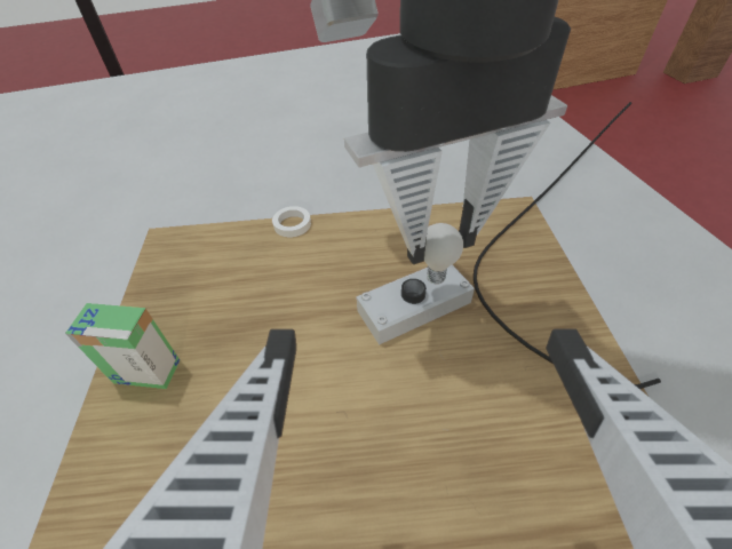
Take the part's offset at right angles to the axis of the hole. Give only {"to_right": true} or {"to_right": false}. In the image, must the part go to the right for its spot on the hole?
{"to_right": false}
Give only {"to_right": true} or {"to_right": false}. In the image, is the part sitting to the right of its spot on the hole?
{"to_right": true}
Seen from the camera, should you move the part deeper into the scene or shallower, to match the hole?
Shallower
